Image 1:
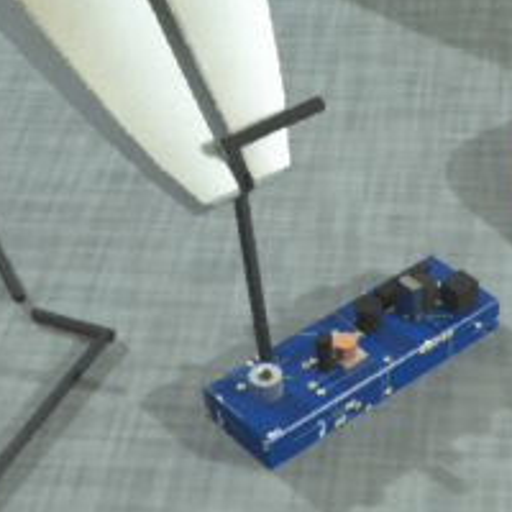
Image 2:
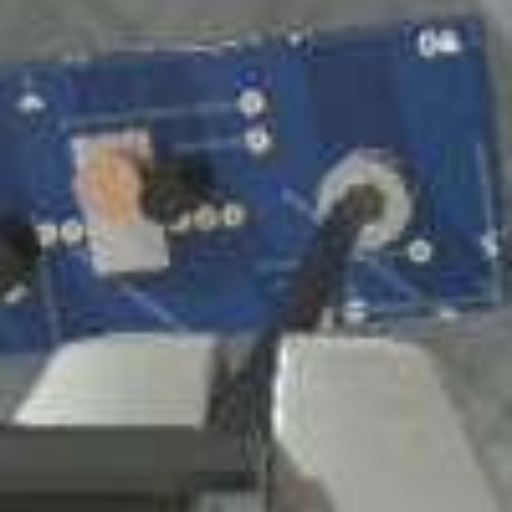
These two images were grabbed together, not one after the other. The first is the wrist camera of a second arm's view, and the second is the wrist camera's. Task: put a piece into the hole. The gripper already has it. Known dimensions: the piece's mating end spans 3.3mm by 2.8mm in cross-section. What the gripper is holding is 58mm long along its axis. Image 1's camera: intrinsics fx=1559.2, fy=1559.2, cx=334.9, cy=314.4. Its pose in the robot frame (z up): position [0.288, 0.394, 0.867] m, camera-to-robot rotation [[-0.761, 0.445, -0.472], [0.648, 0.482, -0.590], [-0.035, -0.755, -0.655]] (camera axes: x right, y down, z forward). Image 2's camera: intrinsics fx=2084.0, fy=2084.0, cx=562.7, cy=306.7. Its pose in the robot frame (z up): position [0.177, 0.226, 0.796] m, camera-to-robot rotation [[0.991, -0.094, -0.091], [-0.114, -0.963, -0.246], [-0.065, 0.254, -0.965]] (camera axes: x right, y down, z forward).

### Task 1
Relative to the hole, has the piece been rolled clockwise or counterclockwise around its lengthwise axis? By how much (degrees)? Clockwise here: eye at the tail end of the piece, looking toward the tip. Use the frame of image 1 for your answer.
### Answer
Hard to tell from this view: somewhere between 22 deg clockwise and 7 deg counterclockwise. A closer look or another angle would help.
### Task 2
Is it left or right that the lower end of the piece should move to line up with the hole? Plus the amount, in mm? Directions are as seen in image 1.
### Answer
Left, 0.5 mm
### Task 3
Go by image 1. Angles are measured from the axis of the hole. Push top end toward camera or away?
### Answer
away
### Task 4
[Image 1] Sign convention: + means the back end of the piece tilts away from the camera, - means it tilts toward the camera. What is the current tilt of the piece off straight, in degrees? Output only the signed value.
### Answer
-2
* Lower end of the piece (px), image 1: (266, 358)
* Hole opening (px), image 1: (265, 374)
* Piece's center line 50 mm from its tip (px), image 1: (236, 169)
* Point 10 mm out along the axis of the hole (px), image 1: (262, 339)
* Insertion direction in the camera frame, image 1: [0.03, 0.75, 0.65]
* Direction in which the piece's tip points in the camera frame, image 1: [0.08, 0.73, 0.68]
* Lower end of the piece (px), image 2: (346, 216)
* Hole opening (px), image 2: (363, 204)
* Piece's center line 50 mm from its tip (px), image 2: (243, 420)
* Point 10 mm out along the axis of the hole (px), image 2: (341, 233)
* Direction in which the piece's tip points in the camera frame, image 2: [0.00, -0.25, 0.97]
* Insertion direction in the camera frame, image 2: [0.06, -0.25, 0.96]
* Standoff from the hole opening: 4.6 mm
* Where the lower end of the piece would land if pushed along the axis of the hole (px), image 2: (356, 203)
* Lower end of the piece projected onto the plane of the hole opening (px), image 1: (267, 374)
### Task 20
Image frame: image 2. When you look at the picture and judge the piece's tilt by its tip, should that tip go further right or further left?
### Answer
The tip should go further right.
